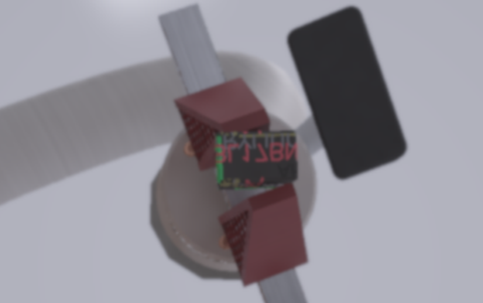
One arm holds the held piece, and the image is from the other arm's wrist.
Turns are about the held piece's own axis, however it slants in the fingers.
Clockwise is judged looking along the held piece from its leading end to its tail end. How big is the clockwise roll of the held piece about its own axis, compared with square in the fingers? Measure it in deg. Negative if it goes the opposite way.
18
